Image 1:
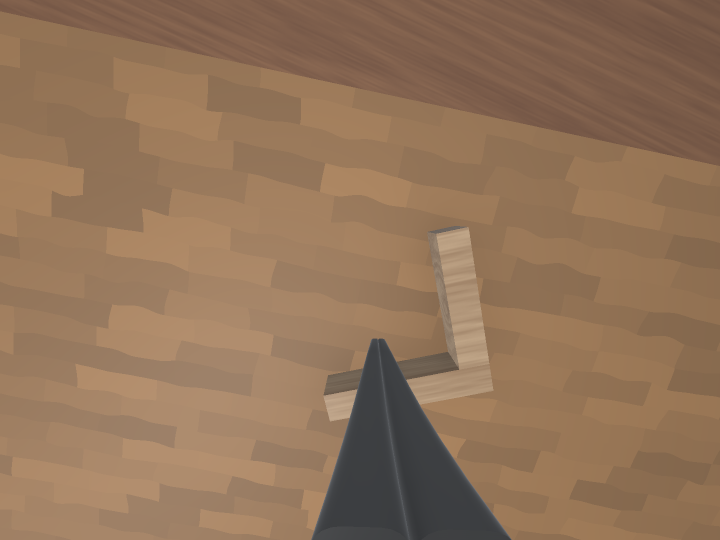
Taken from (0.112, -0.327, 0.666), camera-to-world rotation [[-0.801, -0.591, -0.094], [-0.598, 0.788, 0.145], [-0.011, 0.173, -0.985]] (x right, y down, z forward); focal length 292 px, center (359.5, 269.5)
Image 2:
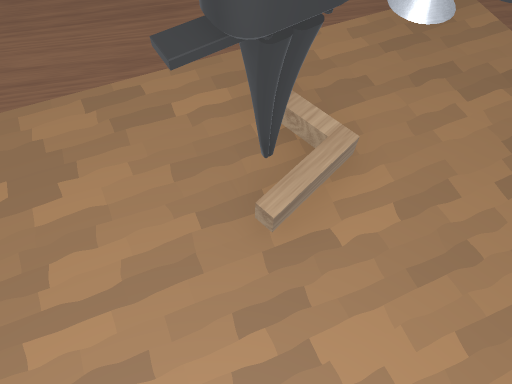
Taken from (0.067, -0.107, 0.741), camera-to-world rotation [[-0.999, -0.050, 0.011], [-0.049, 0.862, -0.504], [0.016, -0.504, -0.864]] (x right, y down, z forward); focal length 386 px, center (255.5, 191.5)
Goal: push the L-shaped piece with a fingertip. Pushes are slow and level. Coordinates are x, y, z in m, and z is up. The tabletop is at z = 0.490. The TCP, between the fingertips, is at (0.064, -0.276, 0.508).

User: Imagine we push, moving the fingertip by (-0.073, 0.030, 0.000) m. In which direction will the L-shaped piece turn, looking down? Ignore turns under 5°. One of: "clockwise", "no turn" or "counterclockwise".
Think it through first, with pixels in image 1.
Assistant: The push goes from (377, 342) to (443, 446).
In image 1, it goes mostly down.
The center of mass is at (427, 344). Projected to the push's height, it's at (430, 349).
The push's line passes left of the center of mass.
Pushing down, left of the center of mass, turns it counterclockwise.
Answer: counterclockwise
